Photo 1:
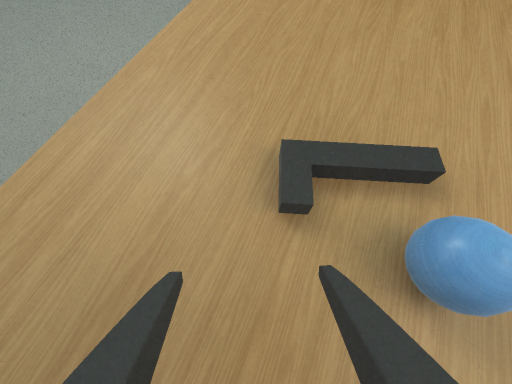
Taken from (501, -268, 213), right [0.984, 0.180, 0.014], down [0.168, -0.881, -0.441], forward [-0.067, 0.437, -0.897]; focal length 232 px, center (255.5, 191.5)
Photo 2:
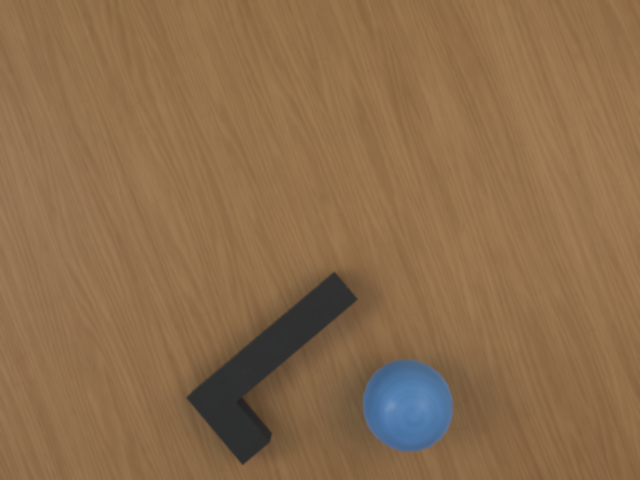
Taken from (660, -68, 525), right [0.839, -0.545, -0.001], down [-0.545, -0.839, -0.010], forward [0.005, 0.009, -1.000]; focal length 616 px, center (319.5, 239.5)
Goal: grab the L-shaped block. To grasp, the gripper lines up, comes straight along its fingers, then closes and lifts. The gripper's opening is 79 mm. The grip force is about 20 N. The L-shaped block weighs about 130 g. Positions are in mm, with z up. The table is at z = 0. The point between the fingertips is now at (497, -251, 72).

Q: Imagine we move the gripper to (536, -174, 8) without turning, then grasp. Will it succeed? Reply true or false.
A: true

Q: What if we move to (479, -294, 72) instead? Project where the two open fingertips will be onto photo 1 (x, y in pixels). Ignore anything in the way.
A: (119, 359) and (277, 350)

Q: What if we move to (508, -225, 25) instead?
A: (222, 250) and (320, 247)

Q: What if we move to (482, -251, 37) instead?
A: (174, 277) and (285, 273)

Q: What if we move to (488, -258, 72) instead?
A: (163, 284) and (302, 278)
